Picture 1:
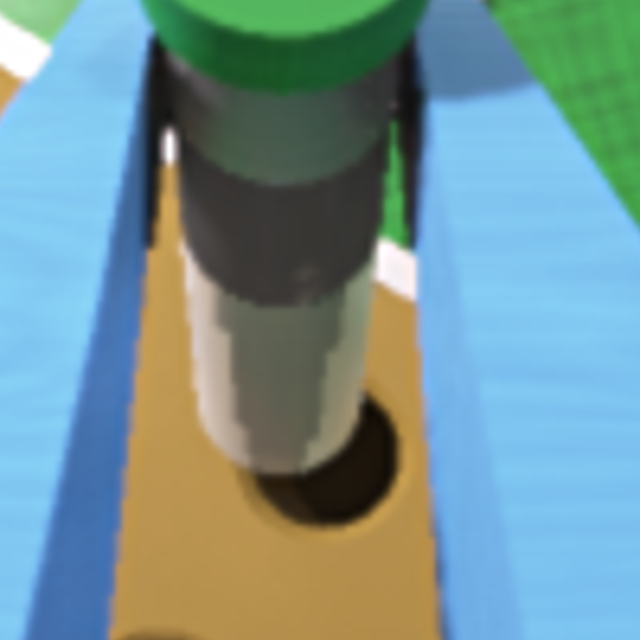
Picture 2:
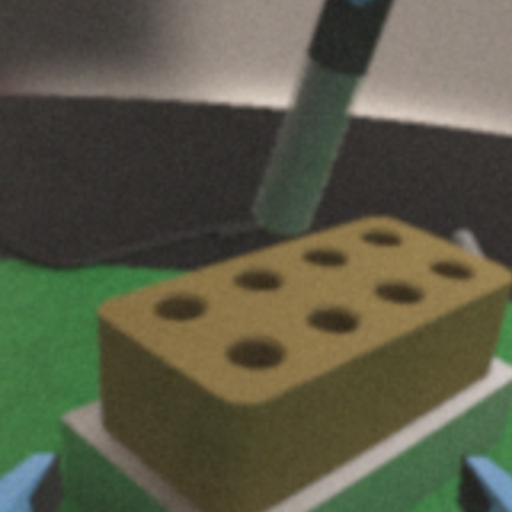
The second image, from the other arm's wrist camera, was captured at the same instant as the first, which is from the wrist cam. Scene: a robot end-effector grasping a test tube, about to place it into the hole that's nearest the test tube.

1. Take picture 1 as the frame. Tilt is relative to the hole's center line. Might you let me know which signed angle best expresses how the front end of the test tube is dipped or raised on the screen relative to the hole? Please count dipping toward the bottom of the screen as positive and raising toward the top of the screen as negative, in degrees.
+14°
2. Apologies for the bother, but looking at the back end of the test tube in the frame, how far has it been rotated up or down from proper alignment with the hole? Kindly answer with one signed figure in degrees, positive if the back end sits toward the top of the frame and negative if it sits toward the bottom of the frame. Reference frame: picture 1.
+14°
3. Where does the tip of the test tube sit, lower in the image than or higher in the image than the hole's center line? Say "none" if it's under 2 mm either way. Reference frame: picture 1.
Higher
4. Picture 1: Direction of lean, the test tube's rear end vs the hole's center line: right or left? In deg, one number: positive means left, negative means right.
-7
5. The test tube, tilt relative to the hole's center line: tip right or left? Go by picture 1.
Left
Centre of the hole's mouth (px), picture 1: (323, 454)
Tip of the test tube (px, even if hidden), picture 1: (278, 399)
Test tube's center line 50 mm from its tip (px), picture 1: (281, 213)
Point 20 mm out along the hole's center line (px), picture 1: (305, 447)
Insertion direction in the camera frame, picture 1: [0.16, 0.33, 0.93]
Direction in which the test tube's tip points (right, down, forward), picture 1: [0.04, 0.55, 0.84]
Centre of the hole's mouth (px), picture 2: (254, 351)
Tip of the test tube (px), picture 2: (279, 220)
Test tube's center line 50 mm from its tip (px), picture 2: (336, 62)
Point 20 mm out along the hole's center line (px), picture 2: (259, 293)
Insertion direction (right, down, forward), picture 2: [-0.06, 0.84, 0.55]
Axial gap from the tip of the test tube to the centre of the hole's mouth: 44.1 mm
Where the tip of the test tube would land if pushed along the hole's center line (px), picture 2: (266, 353)
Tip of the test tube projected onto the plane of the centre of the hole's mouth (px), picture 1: (323, 420)
